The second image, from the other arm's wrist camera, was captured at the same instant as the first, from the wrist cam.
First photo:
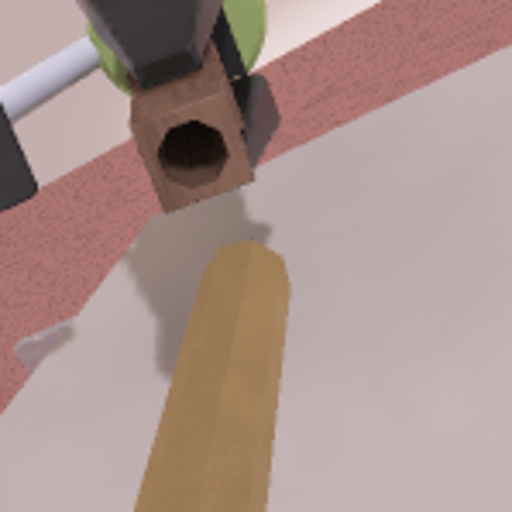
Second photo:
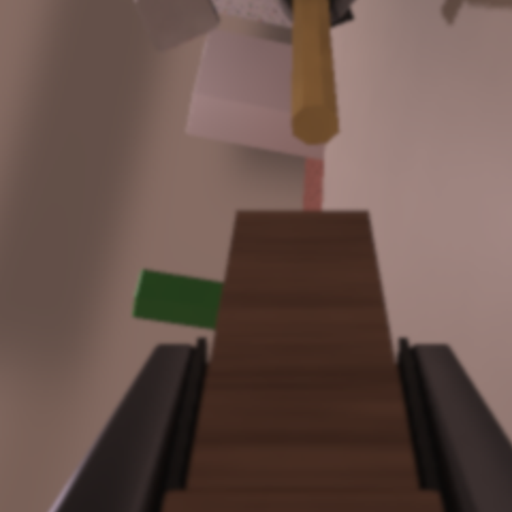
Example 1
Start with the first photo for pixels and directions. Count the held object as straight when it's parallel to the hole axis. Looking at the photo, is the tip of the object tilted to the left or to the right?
To the right.

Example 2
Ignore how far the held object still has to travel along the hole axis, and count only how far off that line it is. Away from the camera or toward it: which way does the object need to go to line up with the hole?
toward

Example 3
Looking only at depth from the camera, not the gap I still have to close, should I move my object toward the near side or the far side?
Toward the near side.

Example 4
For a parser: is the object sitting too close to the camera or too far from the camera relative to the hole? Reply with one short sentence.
It is too far from the camera.

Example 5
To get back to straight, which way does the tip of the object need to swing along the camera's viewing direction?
Away from the camera

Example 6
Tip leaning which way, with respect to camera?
Toward the camera.

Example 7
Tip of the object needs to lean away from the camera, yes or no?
Yes

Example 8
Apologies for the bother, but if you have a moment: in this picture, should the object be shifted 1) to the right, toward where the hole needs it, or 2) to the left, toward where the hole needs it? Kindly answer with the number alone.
2

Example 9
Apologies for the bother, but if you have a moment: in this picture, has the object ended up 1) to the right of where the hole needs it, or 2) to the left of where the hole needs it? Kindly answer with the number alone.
1
